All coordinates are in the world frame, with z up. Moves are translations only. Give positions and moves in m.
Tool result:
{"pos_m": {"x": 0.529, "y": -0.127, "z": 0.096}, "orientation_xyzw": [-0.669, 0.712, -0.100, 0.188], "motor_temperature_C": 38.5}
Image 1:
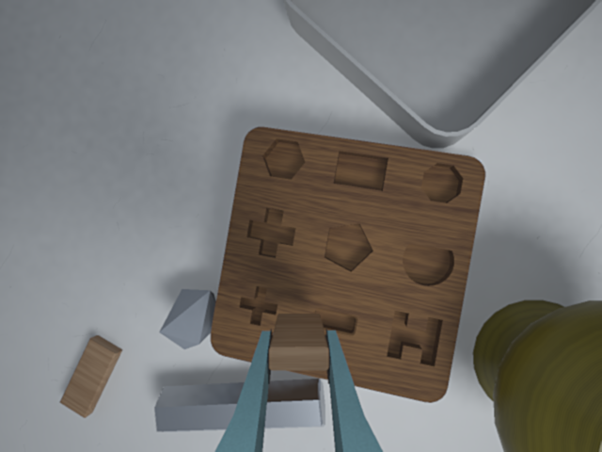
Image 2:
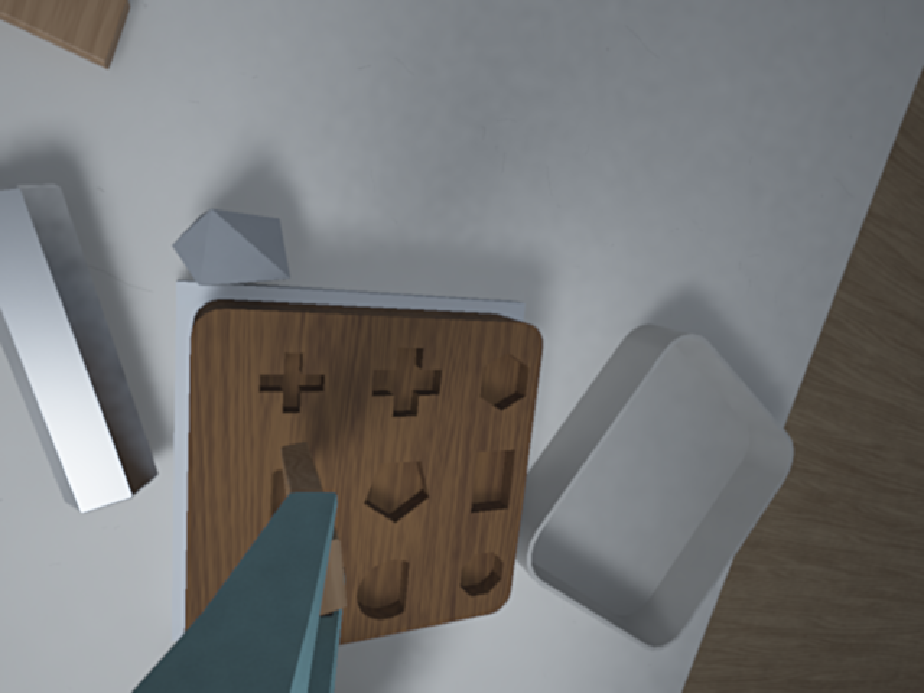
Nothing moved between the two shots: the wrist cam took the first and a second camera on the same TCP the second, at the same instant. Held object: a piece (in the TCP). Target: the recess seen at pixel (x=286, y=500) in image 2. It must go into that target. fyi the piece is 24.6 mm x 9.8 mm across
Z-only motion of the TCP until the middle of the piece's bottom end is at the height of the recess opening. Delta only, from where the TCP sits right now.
{"x": 0.000, "y": 0.000, "z": -0.019}
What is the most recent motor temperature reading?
38.5 C
